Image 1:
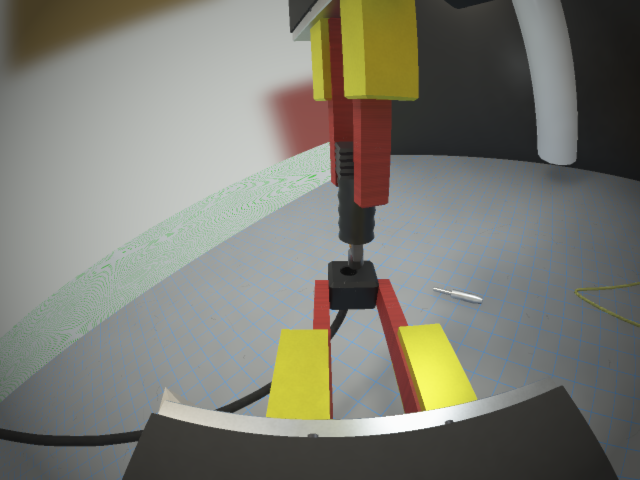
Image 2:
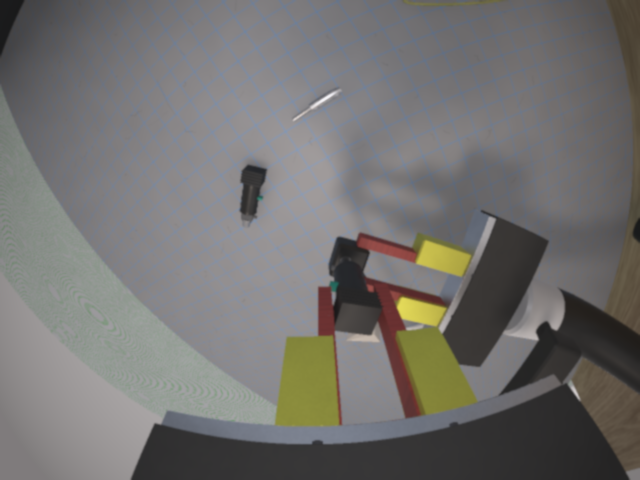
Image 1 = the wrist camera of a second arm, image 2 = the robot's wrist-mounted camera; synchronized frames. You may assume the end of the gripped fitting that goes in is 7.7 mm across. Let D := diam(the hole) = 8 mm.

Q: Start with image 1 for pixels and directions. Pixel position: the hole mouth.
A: [348, 270]
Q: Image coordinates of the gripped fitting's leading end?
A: [355, 266]
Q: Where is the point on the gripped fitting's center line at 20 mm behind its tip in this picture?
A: [356, 230]
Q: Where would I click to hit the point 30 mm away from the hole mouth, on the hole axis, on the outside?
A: [351, 214]
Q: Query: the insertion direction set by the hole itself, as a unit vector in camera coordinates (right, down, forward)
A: [0.01, 0.88, 0.48]
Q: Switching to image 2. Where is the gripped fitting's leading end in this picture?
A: [345, 261]
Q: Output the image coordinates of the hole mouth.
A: [348, 267]
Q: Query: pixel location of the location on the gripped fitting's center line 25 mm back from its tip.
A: [349, 280]
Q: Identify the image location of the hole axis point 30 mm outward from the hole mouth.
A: [354, 290]
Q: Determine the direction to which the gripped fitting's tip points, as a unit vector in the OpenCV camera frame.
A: [-0.01, -0.36, 0.93]
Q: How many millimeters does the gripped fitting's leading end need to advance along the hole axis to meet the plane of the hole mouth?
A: 0.3 mm
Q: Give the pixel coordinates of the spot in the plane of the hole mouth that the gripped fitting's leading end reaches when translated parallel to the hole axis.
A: [345, 260]
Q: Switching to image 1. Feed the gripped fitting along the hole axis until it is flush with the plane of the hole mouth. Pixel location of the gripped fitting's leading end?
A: [355, 266]
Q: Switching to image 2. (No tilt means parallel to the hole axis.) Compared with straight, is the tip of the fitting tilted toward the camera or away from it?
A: The tip is tilted 2° toward the camera.
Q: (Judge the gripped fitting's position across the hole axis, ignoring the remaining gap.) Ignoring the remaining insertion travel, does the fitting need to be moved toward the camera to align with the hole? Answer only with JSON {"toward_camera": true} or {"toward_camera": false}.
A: {"toward_camera": false}
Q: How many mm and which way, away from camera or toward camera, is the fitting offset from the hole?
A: 5.0 mm toward the camera.
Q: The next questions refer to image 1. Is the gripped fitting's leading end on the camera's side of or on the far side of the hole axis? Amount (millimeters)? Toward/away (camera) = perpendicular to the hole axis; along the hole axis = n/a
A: 4.0 mm to the far side
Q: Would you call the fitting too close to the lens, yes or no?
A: No
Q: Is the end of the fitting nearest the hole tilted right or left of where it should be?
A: right
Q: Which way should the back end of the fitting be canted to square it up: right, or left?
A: It should be canted right.
